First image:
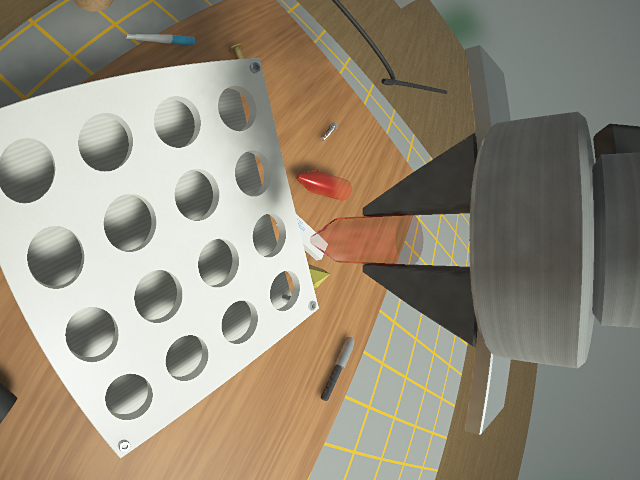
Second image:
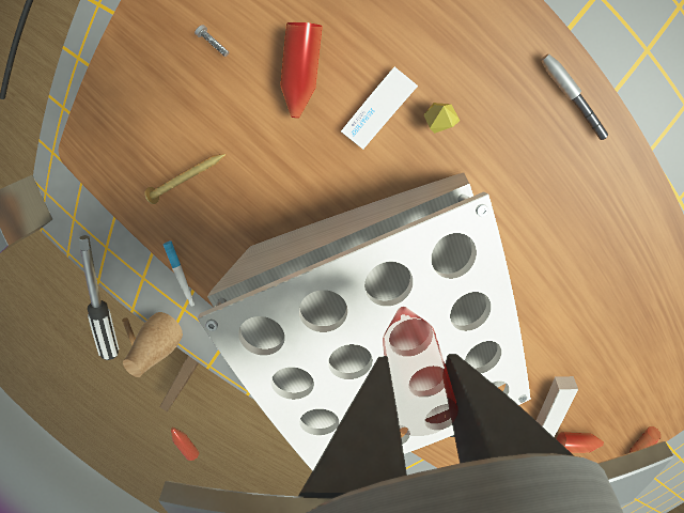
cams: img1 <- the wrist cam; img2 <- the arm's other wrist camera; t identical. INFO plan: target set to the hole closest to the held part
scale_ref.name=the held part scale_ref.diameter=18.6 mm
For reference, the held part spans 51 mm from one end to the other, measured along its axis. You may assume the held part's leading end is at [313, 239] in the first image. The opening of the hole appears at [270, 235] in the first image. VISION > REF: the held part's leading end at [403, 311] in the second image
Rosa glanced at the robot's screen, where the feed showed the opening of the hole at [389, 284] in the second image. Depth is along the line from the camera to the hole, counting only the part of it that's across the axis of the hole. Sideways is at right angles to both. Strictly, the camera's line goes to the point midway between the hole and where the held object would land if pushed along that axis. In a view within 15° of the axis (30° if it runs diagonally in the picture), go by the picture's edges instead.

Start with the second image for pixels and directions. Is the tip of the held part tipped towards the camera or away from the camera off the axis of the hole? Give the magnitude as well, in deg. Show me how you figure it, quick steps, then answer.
If it were straight, the held part would be seen about 32° from end-on
It's seen about 37° from end-on
Its back end leans 37 - 32 = 5° away from the camera, so its tip points towards the camera
=> 5° towards

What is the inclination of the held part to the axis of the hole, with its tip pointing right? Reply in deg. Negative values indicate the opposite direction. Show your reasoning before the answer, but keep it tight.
Tip at [403, 311]
50 mm back along its center line: [424, 415]
If it were straight, that would be at [441, 401]
The difference has a component of 21.1 px left
At about 3.7 px/mm, that's 21.1 / 3.7 = 5.7 mm
Its back end leans asin(5.7 / 50) = 7° that way, so its tip points right
=> +7

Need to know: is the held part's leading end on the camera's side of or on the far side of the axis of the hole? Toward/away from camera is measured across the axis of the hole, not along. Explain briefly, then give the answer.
The second image: tip at [403, 311], hole at [389, 284]
The first image: tip at [313, 239], hole at [270, 235]
Let g be the gap along the axis, d the offset away from the second image's camera, and s the offset to the right in the second image
s ≈ 0.8 mm
In the second image it looks 11.5 mm out along the axis: 0.46 g + 0.89 d = 11.5
In the first image it looks 19.6 mm out along the axis: 0.66 g - 0.66 d + 0.36 s = 19.6
Solving: g = 27.8 mm, d = -1.5 mm
=> Camera's side
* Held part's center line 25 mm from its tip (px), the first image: [355, 239]
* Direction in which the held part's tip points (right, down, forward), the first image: [-0.68, 0.00, 0.73]
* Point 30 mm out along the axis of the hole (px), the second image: [403, 318]
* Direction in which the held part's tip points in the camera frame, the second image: [0.01, -0.46, 0.89]
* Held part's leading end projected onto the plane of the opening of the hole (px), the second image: [389, 280]
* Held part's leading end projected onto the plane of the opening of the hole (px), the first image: [272, 235]
